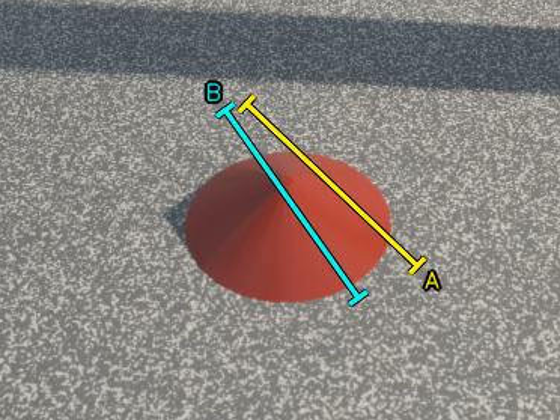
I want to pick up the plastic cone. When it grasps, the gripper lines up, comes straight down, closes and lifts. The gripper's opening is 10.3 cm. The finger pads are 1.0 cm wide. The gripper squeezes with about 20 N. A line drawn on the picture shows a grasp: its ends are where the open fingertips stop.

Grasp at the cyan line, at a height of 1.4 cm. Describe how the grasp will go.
It slips out of the fingers as they lift.
